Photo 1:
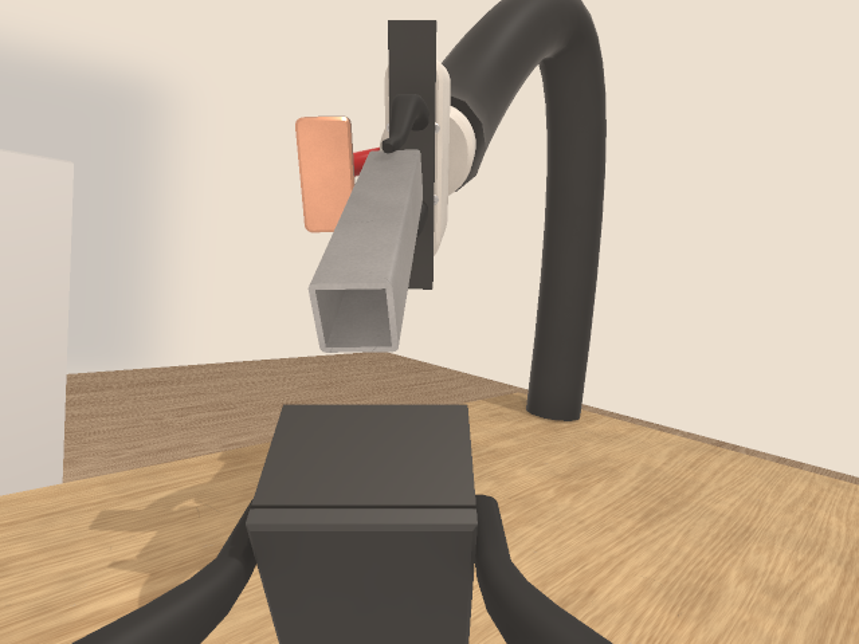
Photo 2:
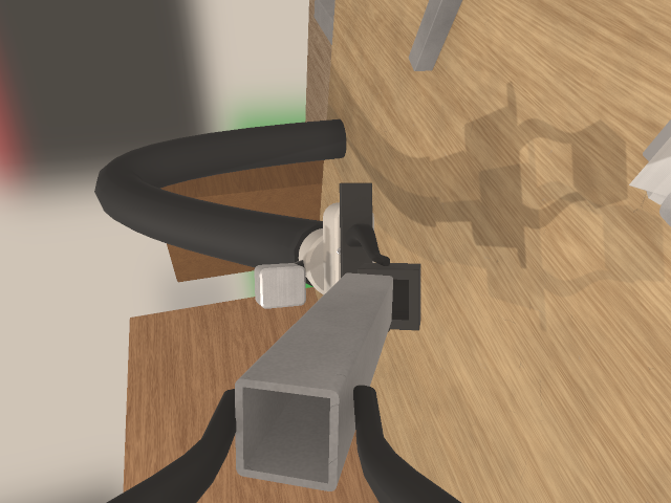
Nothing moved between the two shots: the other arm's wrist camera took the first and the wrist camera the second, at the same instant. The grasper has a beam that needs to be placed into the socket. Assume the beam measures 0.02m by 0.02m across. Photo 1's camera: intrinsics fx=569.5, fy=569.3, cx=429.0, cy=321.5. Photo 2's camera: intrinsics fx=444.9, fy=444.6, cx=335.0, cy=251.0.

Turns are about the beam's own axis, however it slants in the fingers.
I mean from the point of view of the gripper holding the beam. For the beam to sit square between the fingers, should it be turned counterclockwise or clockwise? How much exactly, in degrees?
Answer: Counterclockwise, 3°
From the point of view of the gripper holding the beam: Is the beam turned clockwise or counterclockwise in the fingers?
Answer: Clockwise
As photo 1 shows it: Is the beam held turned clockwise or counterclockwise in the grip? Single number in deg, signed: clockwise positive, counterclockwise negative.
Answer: -3
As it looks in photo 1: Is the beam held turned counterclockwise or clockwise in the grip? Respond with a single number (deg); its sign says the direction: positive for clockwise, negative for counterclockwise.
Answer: -3
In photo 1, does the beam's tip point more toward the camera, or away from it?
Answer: Toward
